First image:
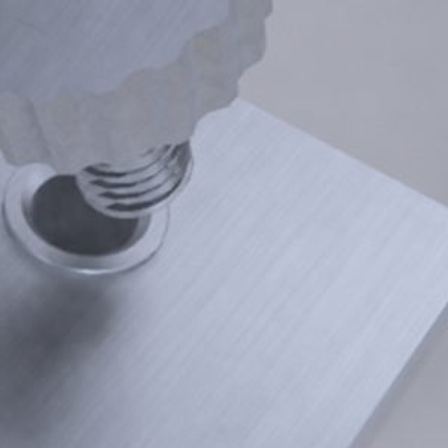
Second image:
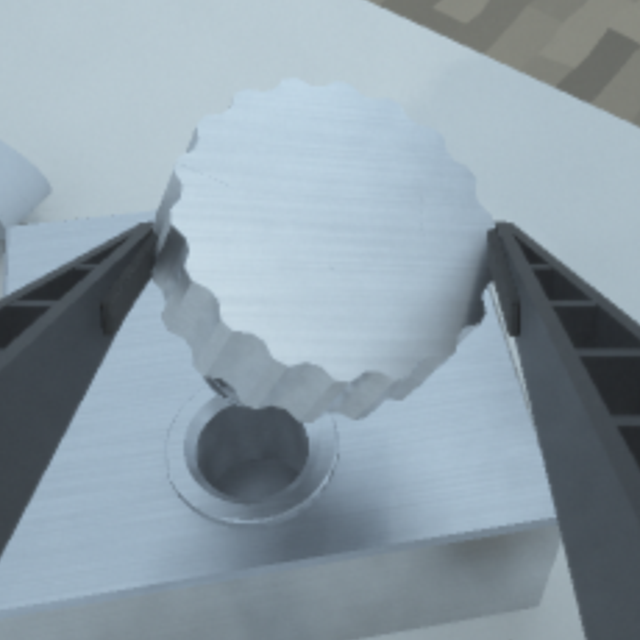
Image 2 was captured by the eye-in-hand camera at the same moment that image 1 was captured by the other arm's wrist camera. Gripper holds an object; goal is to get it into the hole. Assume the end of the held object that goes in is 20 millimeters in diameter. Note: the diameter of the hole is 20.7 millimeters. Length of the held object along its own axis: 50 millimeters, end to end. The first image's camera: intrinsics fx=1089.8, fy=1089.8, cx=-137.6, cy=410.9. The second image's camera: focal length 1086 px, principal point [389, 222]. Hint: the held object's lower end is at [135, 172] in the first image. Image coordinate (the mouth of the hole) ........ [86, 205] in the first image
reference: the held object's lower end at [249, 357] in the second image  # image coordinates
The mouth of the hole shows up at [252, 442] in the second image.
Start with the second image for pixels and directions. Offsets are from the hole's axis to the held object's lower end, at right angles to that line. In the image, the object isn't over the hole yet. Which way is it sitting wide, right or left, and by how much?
Right, 1.1 mm

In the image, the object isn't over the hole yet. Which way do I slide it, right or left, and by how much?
Left, 1.1 mm

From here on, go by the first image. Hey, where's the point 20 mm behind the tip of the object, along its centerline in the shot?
[115, 99]

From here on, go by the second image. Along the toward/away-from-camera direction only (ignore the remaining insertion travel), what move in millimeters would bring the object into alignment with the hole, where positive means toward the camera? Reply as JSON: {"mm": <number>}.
{"mm": 7.7}

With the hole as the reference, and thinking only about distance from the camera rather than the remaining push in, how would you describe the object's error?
Further from the camera than the target

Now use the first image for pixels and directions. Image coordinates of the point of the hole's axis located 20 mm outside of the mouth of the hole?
[106, 129]

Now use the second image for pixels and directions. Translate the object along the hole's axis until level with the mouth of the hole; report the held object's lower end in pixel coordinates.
[254, 405]

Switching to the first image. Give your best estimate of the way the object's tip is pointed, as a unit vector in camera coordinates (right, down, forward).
[0.37, 0.39, 0.84]

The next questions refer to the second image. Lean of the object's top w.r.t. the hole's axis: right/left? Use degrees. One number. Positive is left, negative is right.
-17

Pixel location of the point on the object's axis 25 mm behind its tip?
[290, 297]

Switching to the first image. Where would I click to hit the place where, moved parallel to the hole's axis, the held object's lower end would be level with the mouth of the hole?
[116, 229]

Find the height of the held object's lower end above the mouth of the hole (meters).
0.0156 m

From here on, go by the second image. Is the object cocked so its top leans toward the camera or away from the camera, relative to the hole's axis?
Toward

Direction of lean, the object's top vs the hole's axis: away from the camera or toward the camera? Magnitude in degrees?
Toward, 14°

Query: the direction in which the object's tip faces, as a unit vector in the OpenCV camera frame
[-0.36, 0.48, 0.80]
